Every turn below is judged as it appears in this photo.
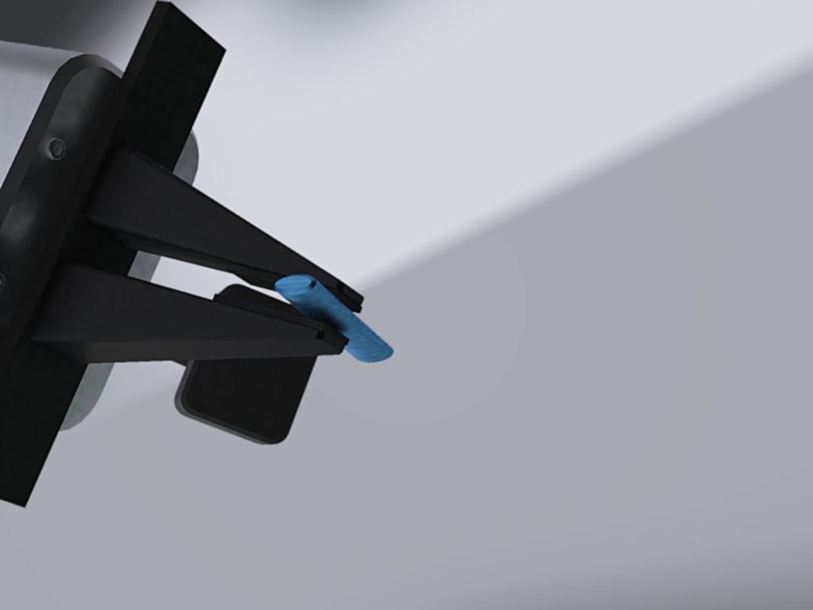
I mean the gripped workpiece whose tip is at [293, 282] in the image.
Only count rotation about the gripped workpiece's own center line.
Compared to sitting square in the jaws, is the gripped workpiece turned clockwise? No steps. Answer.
no
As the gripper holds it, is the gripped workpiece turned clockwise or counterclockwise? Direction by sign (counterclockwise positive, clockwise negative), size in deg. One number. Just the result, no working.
15
